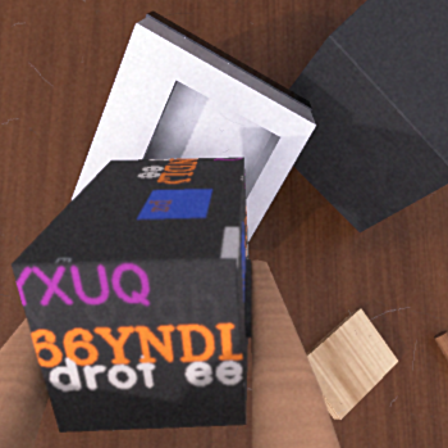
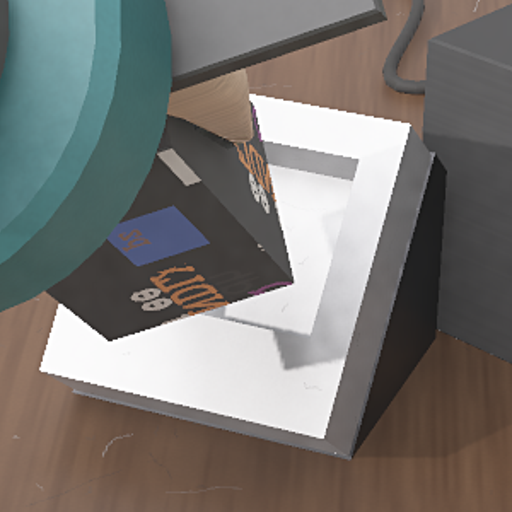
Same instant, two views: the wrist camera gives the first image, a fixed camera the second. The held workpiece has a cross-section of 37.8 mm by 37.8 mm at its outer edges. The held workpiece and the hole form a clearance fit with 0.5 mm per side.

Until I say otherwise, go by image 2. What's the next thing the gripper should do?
Tilt the held workpiece's tail end 4 degrees toward the bottom of the picture, pivoting on its leading end. Turn it 30 degrees clockwise, as seen from its tail end. Shift the held workpiece 2.6 mm to the right and 8.2 mm toward the top of the picture. Then push it straight in.
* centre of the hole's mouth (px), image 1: (205, 159)
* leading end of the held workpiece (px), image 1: (184, 220)
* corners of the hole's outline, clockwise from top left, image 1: (175, 79), (280, 137), (231, 227), (132, 181)
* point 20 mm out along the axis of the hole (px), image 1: (200, 180)
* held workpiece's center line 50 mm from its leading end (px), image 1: (156, 304)
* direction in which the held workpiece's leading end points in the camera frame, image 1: [-0.05, -0.47, 0.88]
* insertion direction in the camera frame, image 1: [-0.05, -0.54, 0.84]
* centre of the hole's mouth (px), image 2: (247, 230)
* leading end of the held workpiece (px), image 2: (183, 224)
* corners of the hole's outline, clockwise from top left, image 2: (187, 125), (359, 159), (309, 338), (136, 299)
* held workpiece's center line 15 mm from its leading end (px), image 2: (155, 196)
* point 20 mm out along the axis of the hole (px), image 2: (218, 202)
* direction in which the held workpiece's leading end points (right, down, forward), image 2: [0.29, 0.27, 0.92]
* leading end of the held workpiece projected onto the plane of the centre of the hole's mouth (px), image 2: (235, 269)
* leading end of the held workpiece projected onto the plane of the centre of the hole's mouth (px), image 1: (194, 179)
